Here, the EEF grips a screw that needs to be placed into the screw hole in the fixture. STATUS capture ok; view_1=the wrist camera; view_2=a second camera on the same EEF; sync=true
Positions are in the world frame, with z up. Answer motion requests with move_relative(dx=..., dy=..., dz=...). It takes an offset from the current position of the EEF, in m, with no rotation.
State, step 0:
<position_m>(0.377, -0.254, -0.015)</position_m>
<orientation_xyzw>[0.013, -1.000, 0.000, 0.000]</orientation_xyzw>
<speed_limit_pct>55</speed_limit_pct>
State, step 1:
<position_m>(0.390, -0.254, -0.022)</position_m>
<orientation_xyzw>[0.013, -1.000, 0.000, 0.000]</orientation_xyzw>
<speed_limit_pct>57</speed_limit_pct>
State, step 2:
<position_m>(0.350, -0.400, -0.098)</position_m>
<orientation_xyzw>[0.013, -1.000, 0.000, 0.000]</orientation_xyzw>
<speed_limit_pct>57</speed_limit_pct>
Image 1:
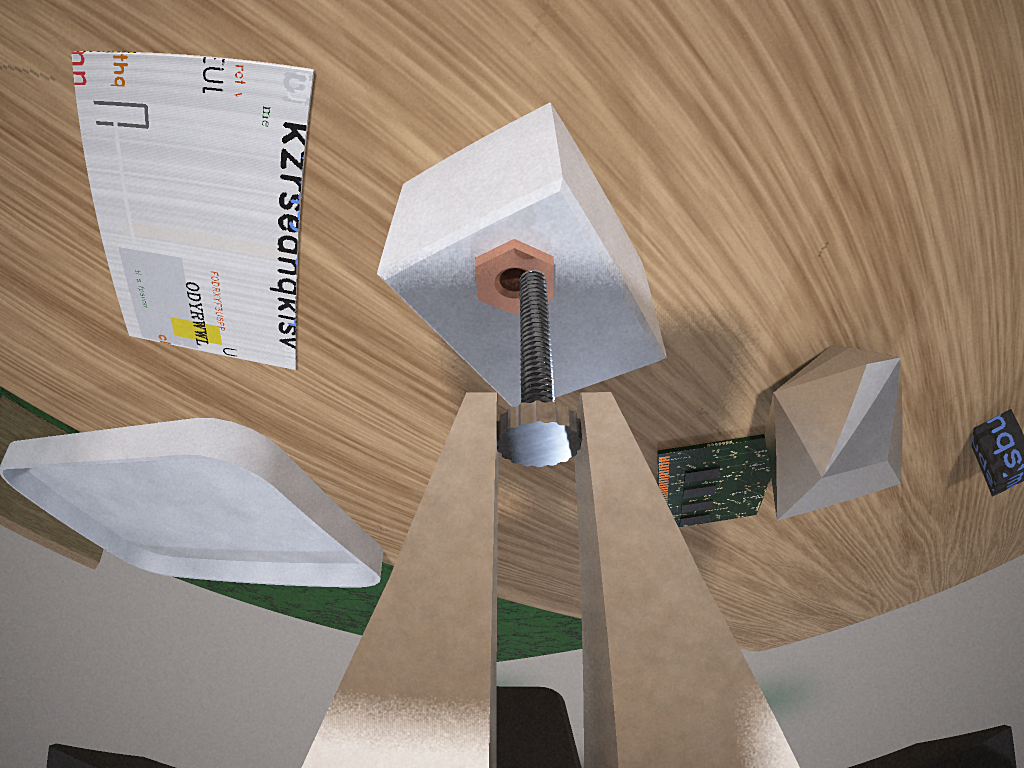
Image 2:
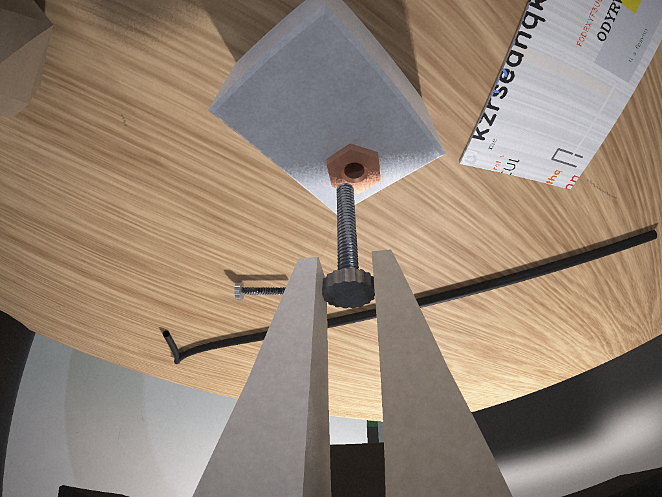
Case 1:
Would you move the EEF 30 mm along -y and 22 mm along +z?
move_relative(dx=0.000, dy=-0.030, dz=0.022)
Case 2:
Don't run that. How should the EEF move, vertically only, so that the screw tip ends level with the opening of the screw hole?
move_relative(dx=0.000, dy=0.000, dz=-0.002)
